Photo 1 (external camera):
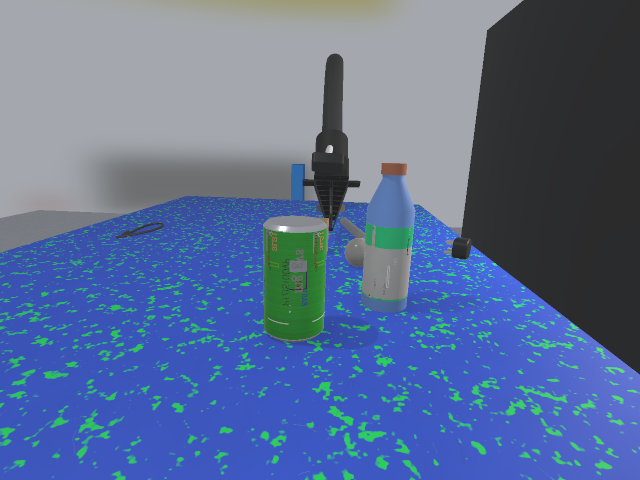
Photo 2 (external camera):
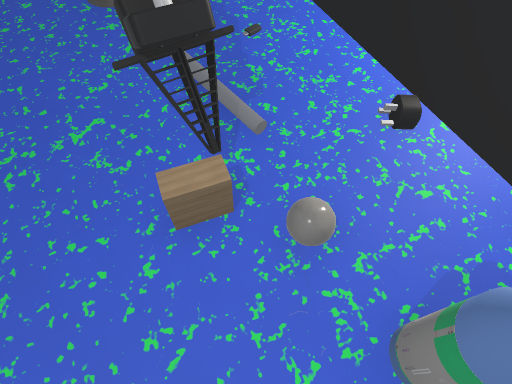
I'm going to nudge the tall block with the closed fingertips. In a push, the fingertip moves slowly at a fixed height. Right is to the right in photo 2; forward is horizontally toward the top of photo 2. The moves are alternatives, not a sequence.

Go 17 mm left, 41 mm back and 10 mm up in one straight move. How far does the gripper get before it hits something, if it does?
About 29 mm

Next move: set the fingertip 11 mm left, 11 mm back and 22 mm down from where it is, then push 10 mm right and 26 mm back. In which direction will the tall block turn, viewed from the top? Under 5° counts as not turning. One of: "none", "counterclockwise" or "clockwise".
clockwise

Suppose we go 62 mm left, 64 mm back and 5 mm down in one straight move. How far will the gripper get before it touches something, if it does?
About 49 mm

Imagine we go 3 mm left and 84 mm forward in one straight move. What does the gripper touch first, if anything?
Nothing

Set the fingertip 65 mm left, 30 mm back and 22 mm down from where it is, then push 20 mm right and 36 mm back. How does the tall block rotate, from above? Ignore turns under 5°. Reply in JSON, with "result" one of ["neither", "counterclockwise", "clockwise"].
{"result": "counterclockwise"}
